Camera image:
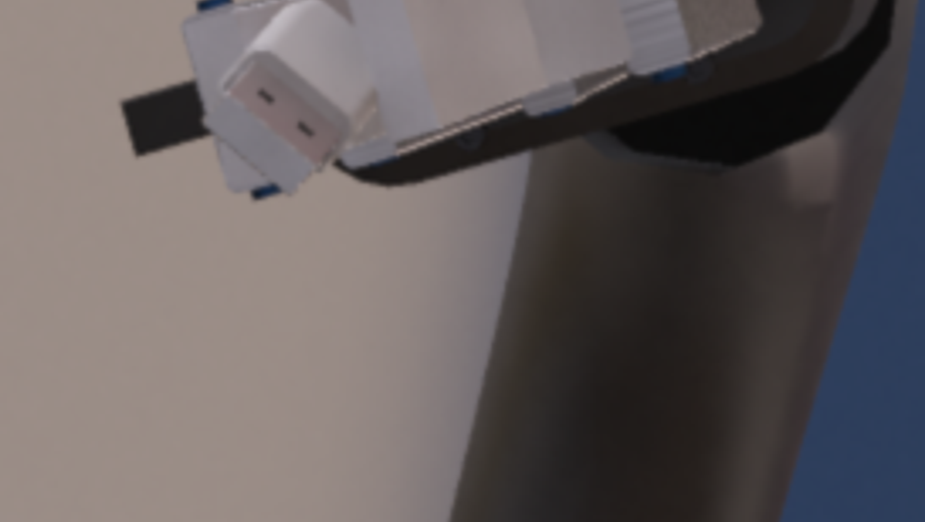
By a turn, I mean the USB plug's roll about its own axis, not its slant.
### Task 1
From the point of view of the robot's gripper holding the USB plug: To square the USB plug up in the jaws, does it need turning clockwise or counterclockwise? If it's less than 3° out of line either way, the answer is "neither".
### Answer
counterclockwise
